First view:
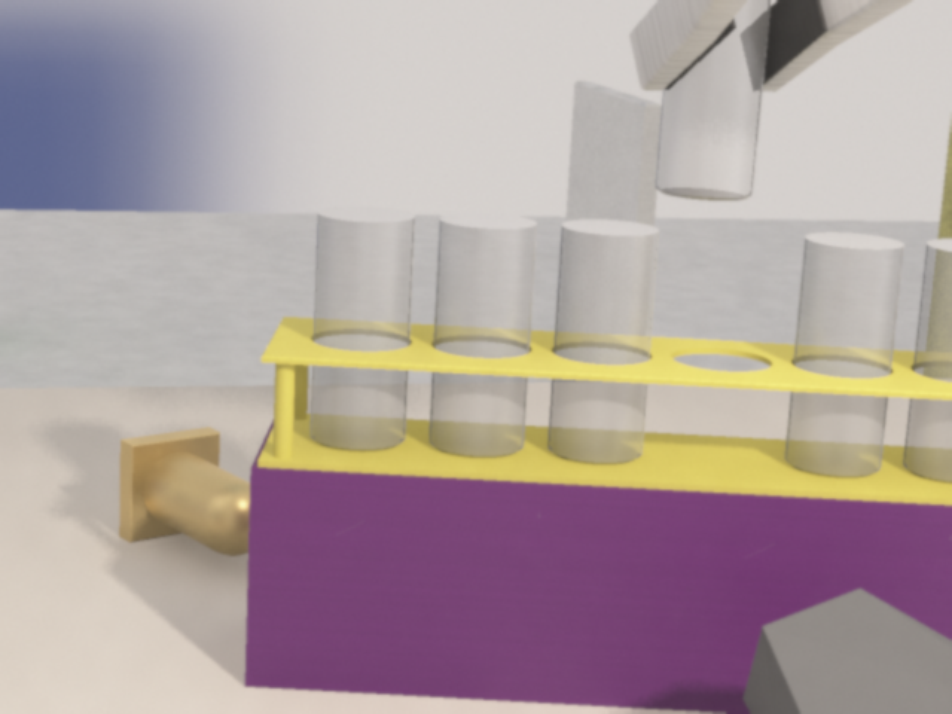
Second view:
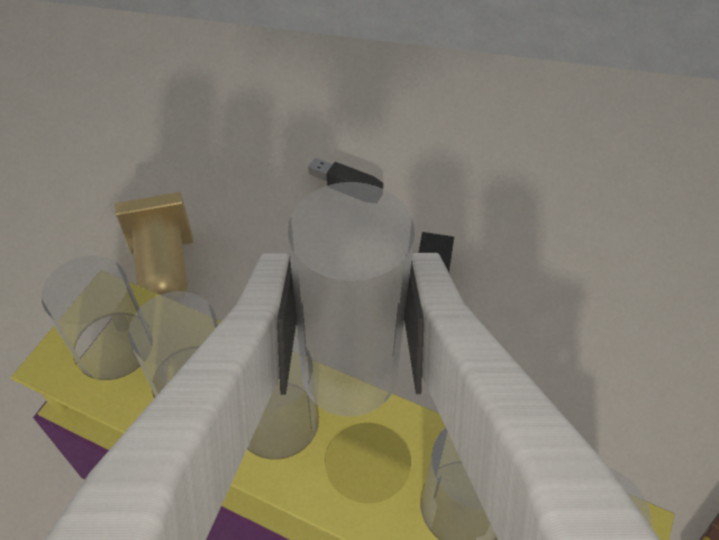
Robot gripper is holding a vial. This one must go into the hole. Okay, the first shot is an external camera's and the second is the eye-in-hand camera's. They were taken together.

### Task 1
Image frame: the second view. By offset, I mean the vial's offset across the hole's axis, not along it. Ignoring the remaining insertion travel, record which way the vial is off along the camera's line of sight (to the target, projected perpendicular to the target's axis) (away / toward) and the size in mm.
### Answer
Away, 6.6 mm

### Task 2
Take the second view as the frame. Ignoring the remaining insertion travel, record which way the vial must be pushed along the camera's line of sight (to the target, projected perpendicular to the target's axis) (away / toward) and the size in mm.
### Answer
Toward, 6.6 mm
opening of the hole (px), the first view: (721, 359)
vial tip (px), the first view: (703, 194)
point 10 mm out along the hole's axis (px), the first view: (724, 322)
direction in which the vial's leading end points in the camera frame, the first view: [-0.06, 0.97, 0.22]
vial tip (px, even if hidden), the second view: (349, 374)
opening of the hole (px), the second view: (367, 460)
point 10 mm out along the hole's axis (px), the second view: (368, 447)
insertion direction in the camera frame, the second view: [-0.01, 0.59, 0.81]
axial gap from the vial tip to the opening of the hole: 42.4 mm
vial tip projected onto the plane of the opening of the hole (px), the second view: (350, 439)
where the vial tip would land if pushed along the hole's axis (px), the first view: (690, 354)
